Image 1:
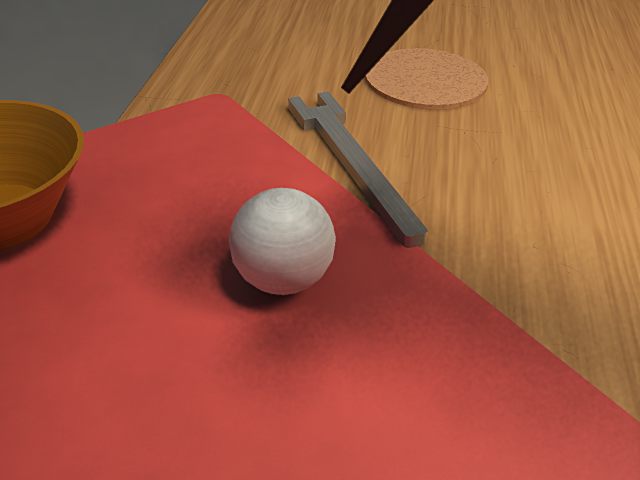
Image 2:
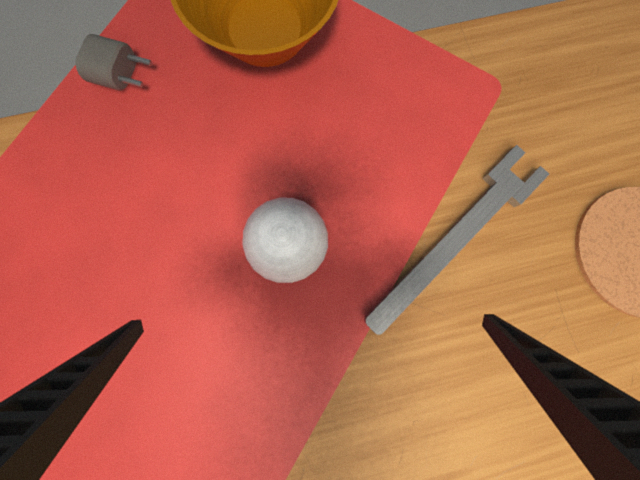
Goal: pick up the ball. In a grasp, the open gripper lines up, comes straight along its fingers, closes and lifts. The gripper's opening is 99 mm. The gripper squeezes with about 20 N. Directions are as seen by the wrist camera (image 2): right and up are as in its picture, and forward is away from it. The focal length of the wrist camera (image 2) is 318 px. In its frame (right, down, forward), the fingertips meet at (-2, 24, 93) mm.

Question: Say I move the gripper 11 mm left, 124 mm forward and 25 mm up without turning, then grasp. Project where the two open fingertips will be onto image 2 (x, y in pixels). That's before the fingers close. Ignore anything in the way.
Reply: (228, 239) and (373, 237)

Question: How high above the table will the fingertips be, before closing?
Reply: 23 mm

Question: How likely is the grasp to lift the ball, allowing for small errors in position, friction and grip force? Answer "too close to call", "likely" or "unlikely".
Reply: likely

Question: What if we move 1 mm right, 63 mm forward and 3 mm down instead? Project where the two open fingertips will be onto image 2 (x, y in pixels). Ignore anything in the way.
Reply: (216, 297) and (418, 294)

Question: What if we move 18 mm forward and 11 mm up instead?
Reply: (171, 280) and (455, 276)
